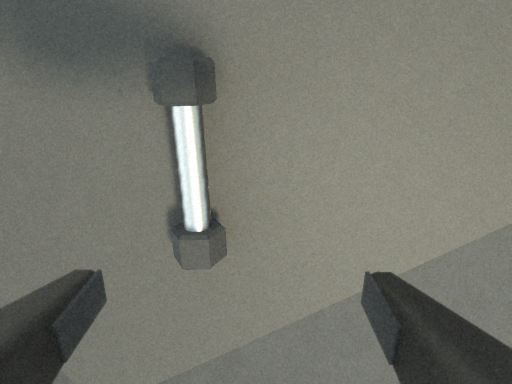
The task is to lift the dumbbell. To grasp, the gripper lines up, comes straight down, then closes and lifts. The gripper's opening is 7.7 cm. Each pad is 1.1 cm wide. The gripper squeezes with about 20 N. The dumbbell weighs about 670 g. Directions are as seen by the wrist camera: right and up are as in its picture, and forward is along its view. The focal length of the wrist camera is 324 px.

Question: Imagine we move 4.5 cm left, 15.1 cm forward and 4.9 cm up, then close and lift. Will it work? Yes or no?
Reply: No
